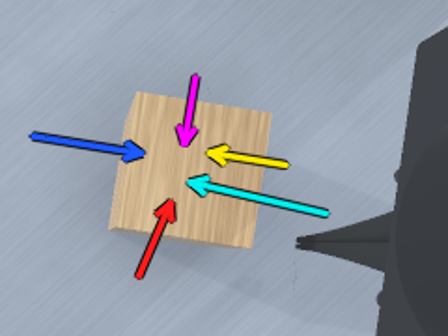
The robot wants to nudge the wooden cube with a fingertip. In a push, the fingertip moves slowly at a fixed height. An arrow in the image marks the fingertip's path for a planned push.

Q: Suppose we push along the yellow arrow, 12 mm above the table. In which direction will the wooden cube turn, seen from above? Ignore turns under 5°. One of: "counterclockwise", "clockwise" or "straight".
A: counterclockwise
